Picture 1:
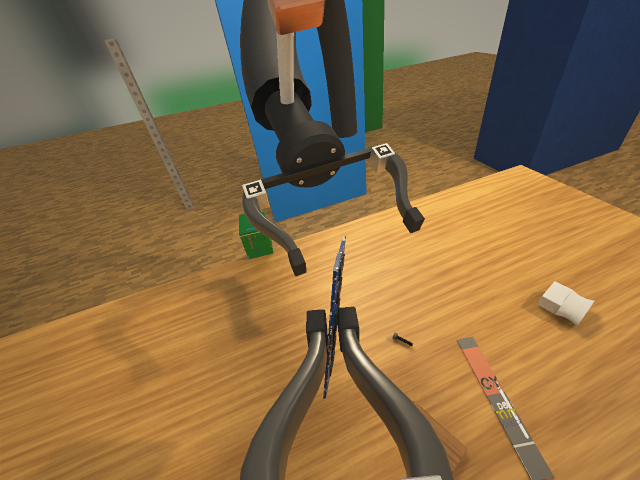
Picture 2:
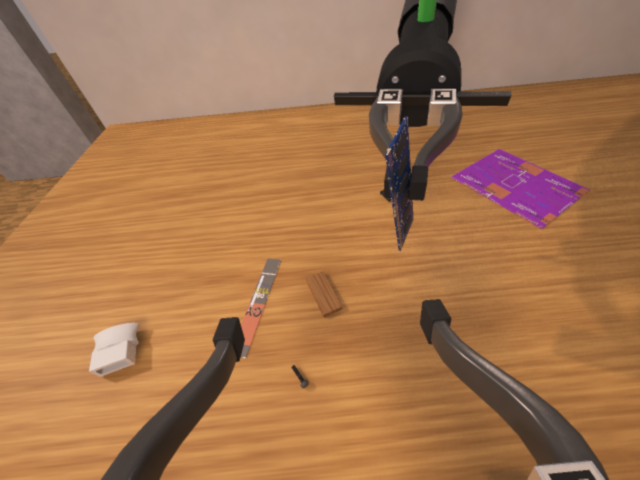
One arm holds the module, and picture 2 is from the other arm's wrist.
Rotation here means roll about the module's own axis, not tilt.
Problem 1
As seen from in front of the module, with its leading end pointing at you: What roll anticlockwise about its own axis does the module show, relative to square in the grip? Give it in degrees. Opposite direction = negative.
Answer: +7.3
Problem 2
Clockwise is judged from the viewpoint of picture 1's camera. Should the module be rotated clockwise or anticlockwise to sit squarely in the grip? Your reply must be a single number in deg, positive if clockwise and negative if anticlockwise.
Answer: -7.3
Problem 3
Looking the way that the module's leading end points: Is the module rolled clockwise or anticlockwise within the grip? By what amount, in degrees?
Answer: clockwise, 7.3°
